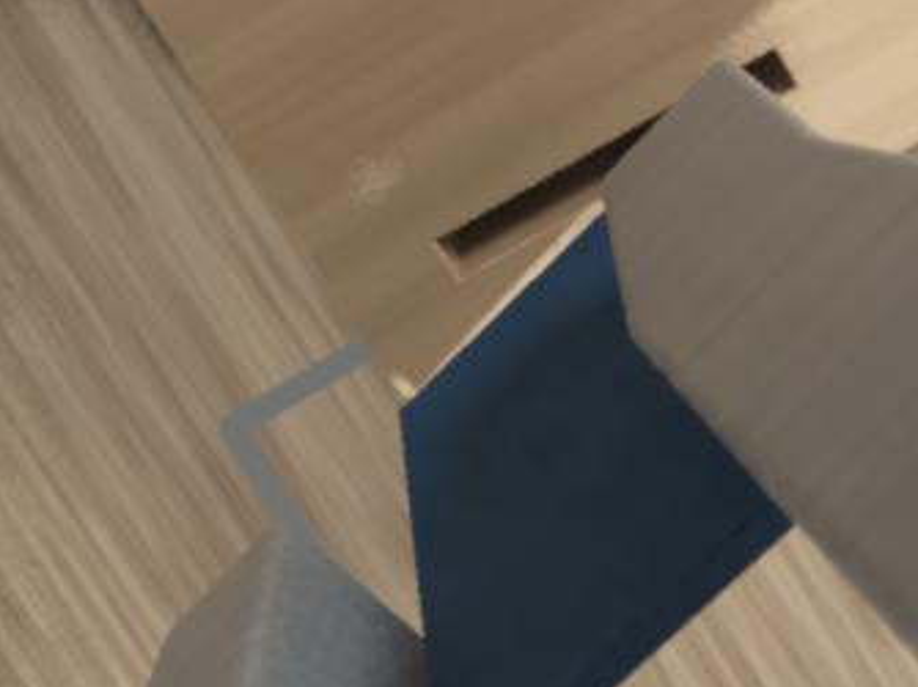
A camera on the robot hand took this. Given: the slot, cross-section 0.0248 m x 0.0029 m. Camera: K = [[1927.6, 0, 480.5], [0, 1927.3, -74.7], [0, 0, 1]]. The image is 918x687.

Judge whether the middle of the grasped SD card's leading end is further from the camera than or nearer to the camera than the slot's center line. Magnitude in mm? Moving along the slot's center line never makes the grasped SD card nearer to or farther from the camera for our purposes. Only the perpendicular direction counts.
5.9 mm further
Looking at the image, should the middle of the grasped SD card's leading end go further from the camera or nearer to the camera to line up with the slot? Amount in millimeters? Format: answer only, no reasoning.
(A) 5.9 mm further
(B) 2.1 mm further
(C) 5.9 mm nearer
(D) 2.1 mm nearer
C
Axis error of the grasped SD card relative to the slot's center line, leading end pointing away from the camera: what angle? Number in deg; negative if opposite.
-9
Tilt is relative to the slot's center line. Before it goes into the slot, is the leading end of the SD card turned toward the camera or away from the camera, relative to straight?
toward
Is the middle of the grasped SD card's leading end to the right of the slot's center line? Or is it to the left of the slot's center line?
left
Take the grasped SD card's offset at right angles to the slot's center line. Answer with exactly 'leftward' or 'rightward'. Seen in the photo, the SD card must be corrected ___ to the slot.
rightward
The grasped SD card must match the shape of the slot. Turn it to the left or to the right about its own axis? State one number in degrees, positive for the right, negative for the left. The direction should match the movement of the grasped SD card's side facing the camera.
17
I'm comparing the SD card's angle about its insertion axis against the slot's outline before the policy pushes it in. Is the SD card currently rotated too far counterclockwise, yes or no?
Yes.
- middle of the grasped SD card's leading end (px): (539, 291)
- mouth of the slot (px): (615, 165)
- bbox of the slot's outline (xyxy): [436, 49, 797, 279]
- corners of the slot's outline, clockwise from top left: (436, 242), (774, 49), (797, 87), (459, 279)
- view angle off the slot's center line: 21°
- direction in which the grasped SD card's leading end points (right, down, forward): [-0.10, -0.36, 0.93]
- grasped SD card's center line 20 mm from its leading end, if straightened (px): (562, 446)
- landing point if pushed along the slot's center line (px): (536, 270)
